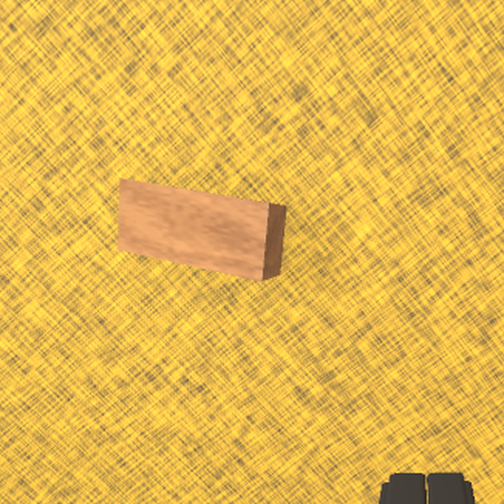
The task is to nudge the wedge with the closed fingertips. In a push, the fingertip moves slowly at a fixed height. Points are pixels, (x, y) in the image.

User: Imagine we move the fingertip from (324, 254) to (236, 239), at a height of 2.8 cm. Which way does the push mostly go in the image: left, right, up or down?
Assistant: left

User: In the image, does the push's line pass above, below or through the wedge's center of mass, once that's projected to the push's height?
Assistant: Through it

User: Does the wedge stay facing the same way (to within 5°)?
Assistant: Yes.
